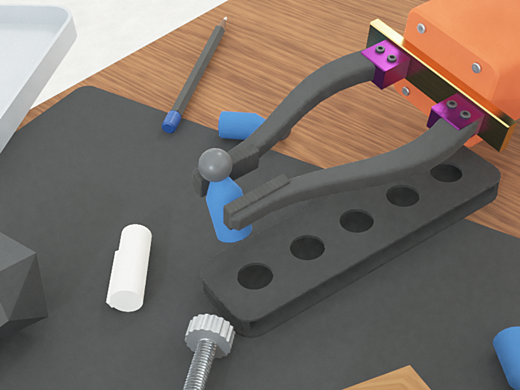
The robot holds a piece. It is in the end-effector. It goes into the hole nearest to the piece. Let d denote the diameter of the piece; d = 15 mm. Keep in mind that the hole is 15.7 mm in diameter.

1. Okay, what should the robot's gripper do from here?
Tilt the piece's top 8° right and 12° closer to the camera, pivoting on its leading end. Move the piece 6.4 mm right and 4.8 mm closer to the camera. Then push it straight in.
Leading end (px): (234, 232)
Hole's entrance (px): (255, 275)
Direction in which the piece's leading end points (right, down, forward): [0.22, 0.84, 0.49]
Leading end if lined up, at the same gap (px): (251, 239)
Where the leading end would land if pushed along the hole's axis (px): (239, 269)
